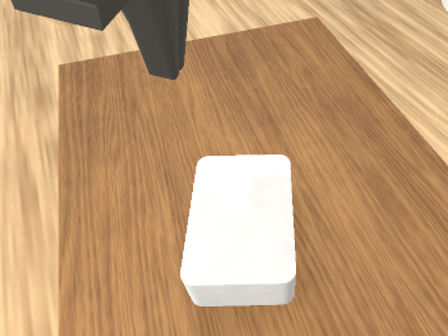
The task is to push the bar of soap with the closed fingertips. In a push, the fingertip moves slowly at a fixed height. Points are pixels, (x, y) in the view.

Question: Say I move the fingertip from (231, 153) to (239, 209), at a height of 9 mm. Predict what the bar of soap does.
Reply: It slides along with almost no turn.
